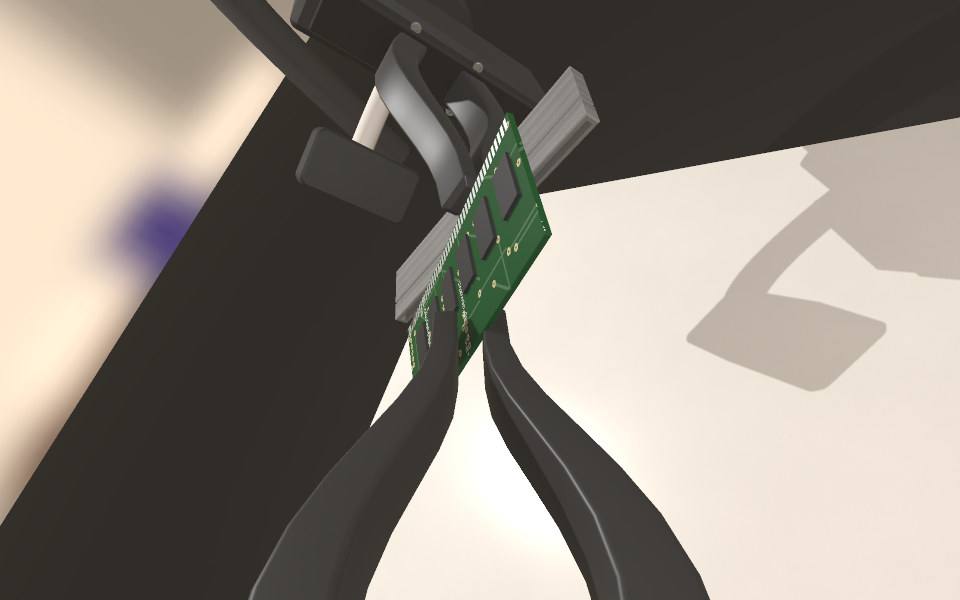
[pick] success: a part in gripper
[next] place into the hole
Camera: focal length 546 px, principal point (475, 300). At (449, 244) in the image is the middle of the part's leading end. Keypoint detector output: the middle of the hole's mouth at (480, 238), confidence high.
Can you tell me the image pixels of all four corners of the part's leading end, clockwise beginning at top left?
(502, 120), (508, 121), (413, 326), (409, 325)
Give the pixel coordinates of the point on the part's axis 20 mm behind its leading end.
(458, 297)
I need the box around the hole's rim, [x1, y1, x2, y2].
[403, 126, 586, 318]
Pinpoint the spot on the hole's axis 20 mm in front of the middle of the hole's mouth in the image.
(485, 289)
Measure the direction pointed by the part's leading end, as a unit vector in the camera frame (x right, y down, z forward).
[-0.16, -0.81, 0.57]
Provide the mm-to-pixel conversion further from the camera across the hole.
2.4
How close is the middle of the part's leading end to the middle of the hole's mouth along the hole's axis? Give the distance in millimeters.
1.6 mm
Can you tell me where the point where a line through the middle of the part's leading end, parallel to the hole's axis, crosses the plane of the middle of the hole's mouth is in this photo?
(448, 240)
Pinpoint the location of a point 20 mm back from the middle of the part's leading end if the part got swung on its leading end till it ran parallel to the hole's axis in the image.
(452, 295)
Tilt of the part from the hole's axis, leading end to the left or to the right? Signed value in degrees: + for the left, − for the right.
+5
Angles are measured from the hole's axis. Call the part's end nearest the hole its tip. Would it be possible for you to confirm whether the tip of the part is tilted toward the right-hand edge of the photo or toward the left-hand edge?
It is tilted toward the left-hand edge.
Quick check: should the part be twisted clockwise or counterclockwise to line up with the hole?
clockwise
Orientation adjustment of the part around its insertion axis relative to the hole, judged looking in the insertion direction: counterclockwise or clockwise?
clockwise
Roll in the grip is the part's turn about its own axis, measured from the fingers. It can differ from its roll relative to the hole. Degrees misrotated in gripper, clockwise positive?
+21°
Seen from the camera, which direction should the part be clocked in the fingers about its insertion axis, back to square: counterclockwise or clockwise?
counterclockwise
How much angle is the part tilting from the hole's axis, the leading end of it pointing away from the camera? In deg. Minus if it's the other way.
-4
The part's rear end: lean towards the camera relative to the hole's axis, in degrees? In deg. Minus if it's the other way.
-4
